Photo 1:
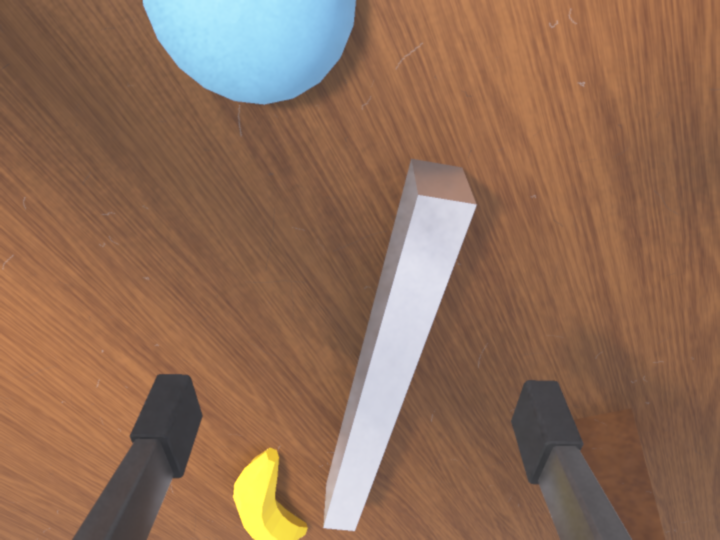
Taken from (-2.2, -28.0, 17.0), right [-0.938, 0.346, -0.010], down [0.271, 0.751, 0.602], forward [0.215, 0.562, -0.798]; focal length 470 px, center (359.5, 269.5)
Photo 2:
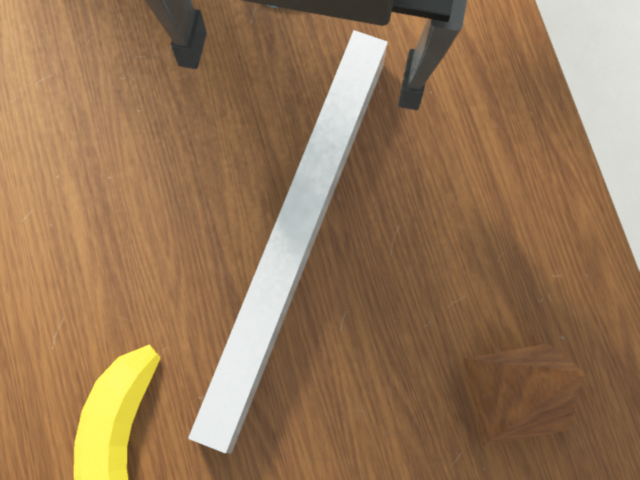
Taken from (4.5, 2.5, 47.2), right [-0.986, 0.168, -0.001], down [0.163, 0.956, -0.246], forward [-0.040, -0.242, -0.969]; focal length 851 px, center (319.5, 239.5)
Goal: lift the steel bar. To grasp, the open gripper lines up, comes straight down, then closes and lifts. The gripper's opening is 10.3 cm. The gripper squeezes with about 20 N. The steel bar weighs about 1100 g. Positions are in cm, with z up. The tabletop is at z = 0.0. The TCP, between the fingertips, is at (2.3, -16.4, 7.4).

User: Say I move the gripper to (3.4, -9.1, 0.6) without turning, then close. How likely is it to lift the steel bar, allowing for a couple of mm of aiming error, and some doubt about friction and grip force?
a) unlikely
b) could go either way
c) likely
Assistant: c

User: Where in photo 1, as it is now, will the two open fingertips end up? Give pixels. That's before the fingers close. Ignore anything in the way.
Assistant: (290, 379) and (484, 382)

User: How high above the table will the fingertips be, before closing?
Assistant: 0.6 cm

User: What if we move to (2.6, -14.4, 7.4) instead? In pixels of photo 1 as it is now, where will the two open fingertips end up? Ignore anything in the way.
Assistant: (219, 433) and (514, 438)

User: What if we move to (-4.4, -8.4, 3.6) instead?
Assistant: (444, 400) and (670, 404)

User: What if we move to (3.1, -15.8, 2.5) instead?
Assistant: (221, 312) and (468, 316)

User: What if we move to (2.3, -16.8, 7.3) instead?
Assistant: (191, 384) and (513, 390)
